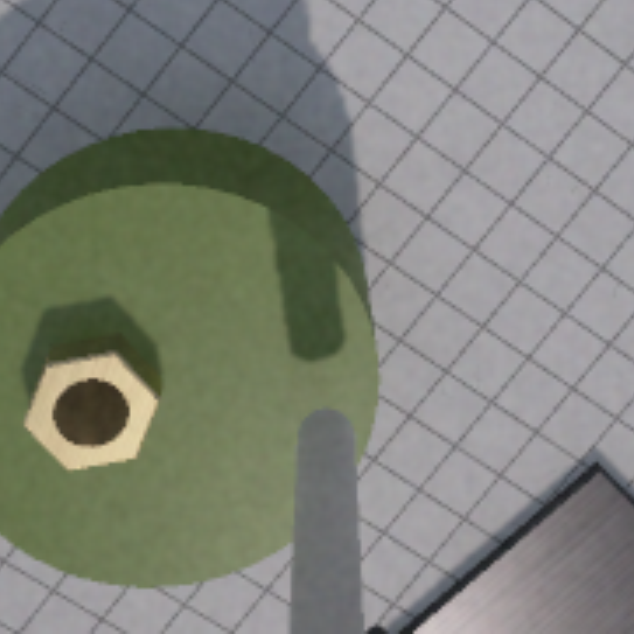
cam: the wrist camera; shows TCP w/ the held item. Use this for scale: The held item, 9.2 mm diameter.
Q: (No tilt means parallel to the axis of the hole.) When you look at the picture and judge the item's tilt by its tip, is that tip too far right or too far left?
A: The tip is too far right.
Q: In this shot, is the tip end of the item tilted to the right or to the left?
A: It's tilted to the right.
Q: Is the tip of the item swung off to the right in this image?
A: Yes.
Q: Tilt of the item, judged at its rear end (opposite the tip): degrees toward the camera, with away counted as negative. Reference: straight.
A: 8°
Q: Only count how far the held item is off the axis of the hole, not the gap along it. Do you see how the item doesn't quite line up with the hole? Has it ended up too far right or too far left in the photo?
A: It's ended up too far right.
